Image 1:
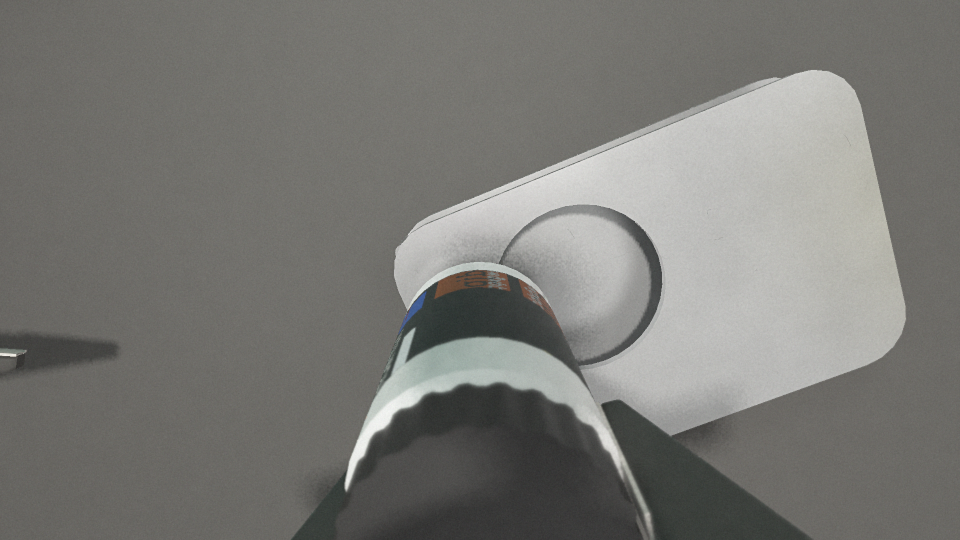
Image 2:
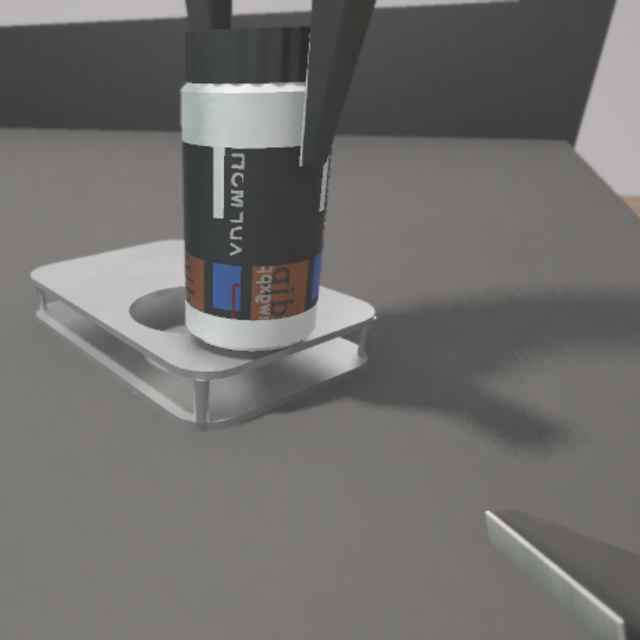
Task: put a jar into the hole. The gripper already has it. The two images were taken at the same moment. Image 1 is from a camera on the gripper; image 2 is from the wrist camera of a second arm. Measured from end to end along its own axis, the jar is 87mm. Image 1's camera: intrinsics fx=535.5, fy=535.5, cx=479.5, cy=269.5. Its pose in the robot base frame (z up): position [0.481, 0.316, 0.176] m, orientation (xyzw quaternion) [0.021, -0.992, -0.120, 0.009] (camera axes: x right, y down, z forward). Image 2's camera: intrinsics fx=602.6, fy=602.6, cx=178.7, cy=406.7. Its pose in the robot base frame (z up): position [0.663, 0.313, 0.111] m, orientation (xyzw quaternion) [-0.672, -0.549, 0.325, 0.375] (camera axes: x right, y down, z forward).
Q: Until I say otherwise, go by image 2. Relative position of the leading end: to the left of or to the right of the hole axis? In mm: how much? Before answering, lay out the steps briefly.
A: Leading end at [249, 326], hole at [193, 307]
Gap along the axis ≈ 2.7 mm
Pushed straight in, it lands at [249, 333]
Its miss has a component of 55.7 px to the right
Scale that way ≈ 2.72 px/mm
Offset = 55.7 / 2.72 = 20.5 mm
Answer: Right, 20.5 mm
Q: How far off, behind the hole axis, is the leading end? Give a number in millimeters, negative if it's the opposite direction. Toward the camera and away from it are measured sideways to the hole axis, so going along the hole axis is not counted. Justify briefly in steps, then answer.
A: Image 2: leading end at [249, 326], hole at [193, 307]
Image 1: leading end at [479, 334], hole at [579, 290]
Let g be the gap along the axis, d the offset away from image 2's camera, and s the offset to the right in image 2
s ≈ 20.4 mm
In image 2 it looks -6.6 mm out along the axis: 0.93 g + 0.36 d - 0.02 s = -6.6
In image 1 it looks -5.6 mm out along the axis: 0.33 g + 0.75 d + 0.57 s = -5.6
Solving: g = 2.7 mm, d = -24.2 mm
Answer: -24.2
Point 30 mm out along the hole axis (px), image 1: [604, 325]
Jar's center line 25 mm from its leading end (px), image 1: [480, 370]
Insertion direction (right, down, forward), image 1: [-0.01, -0.24, 0.97]
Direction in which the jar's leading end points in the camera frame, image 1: [-0.01, -0.24, 0.97]
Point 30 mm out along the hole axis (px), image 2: [192, 229]
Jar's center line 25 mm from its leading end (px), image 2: [252, 254]
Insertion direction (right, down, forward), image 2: [0.02, 0.86, 0.51]
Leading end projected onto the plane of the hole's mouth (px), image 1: [479, 331]
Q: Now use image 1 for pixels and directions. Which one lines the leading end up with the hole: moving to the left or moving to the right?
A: Right
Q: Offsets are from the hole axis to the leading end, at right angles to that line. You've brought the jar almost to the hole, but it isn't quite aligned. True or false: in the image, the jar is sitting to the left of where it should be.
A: True
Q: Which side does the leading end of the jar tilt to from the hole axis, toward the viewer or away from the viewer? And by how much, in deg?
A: 0°
